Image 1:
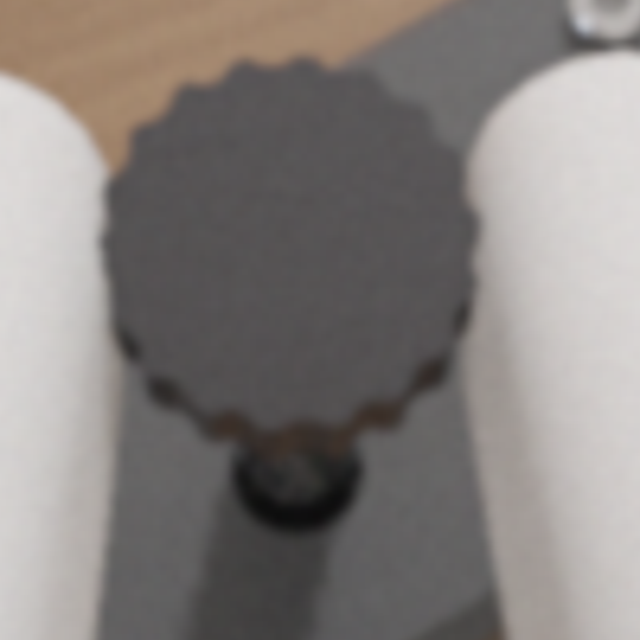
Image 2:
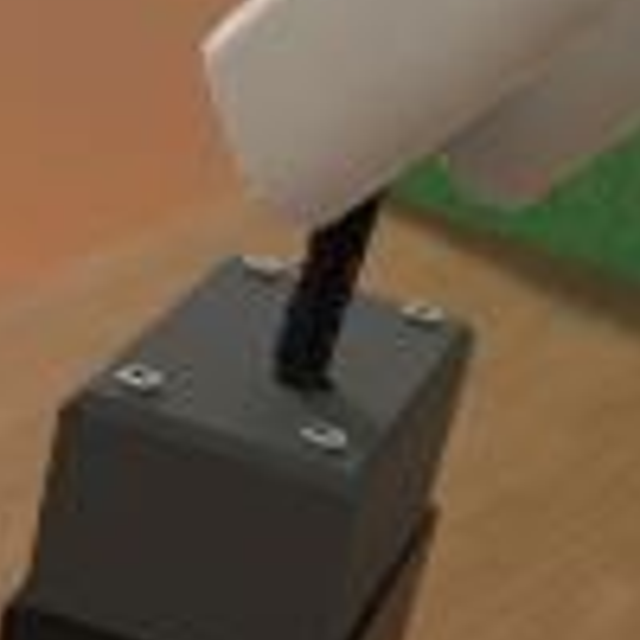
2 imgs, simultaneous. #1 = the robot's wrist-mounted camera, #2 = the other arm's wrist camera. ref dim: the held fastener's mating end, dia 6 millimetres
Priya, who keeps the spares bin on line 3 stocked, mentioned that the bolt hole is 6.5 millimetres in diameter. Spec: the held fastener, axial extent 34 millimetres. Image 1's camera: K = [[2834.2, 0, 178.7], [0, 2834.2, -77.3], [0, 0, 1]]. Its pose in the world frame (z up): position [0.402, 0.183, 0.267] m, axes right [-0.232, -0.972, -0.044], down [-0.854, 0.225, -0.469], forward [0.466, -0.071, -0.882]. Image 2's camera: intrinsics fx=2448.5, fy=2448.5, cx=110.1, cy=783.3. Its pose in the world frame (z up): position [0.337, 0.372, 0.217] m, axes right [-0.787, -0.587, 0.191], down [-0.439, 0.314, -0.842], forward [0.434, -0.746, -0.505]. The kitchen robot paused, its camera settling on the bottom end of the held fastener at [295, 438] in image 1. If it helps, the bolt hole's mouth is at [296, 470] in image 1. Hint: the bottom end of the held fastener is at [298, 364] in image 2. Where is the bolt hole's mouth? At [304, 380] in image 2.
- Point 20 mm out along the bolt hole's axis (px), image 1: [293, 326]
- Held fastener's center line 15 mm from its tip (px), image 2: [345, 220]
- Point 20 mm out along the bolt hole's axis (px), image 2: [354, 178]
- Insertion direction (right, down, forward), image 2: [-0.19, 0.84, 0.50]
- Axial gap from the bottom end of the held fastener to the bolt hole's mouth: 1.1 mm
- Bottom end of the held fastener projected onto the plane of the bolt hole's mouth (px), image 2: [295, 375]
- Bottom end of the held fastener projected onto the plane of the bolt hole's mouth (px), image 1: [295, 445]

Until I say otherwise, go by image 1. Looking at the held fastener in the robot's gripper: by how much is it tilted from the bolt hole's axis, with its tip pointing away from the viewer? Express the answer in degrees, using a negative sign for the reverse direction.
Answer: +5.3

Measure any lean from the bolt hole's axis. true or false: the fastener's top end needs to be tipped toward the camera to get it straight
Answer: false

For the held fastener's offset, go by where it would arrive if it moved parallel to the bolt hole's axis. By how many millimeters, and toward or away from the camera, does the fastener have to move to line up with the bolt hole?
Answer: 1.2 mm toward the camera.

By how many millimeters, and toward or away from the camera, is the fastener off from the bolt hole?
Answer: 1.2 mm away from the camera.

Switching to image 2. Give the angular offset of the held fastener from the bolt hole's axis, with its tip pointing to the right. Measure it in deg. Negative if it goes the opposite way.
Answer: -3.9

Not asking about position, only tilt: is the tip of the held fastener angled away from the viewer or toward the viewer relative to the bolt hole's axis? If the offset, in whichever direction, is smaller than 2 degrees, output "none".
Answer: Away

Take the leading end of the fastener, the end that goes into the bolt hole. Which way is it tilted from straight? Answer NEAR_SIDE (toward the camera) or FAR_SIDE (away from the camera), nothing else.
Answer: FAR_SIDE
